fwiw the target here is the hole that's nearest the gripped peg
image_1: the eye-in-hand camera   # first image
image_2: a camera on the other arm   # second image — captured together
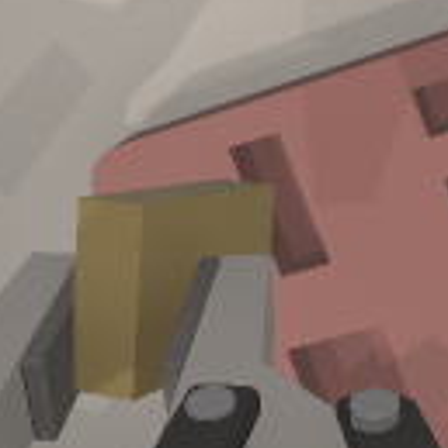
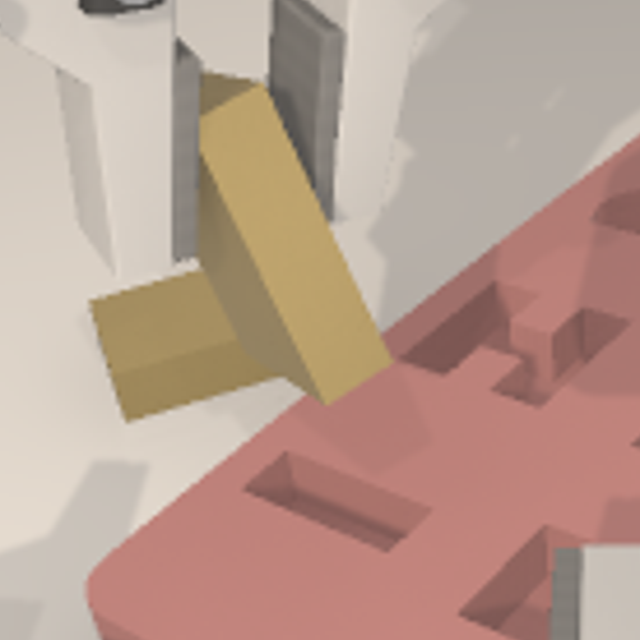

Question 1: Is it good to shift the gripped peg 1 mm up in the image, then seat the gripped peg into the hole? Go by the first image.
No. Tilt the gripped peg's rear end 10 deg right and 13 deg down in the image, pivoting on its leading end. Roll it 21 deg counterclockwise, as seen from its rear end. Then make that move, and push it straight in.
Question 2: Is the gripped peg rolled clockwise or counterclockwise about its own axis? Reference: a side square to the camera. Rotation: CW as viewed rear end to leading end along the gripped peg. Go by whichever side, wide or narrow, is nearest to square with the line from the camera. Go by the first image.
Clockwise
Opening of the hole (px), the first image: (279, 206)
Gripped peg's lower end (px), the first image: (242, 260)
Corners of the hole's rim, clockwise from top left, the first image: (228, 148), (278, 132), (330, 263), (281, 277)
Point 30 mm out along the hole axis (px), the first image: (215, 282)
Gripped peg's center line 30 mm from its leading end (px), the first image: (113, 296)
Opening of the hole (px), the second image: (334, 499)
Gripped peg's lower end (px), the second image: (315, 357)
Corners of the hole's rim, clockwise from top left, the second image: (239, 489), (287, 449), (434, 509), (388, 553)
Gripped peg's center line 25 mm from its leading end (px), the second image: (214, 151)
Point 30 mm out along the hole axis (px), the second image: (292, 272)
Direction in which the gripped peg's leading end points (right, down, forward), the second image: [0.32, 0.79, 0.51]
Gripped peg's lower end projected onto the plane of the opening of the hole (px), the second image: (342, 501)
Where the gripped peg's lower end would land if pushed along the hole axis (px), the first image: (282, 212)
